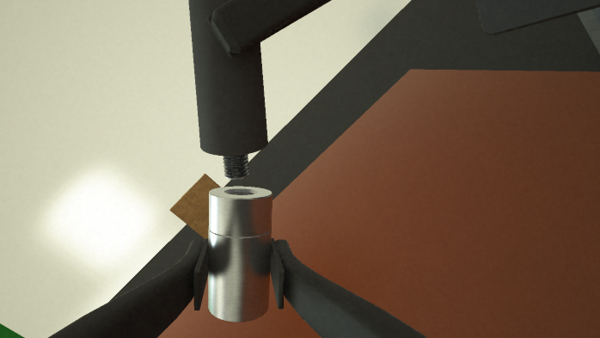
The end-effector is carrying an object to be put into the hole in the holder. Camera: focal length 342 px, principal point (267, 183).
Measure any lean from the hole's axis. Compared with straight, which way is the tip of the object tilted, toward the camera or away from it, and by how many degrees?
Away from the camera, 16°
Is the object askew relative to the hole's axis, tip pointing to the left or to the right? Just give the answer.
Right
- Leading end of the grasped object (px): (236, 174)
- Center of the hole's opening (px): (241, 191)
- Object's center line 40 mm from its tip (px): (228, 68)
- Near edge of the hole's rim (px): (241, 194)
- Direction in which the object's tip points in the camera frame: [0.03, 0.90, 0.44]
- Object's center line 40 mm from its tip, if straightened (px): (238, 69)
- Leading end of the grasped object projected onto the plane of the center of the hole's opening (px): (236, 189)
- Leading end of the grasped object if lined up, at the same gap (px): (241, 176)
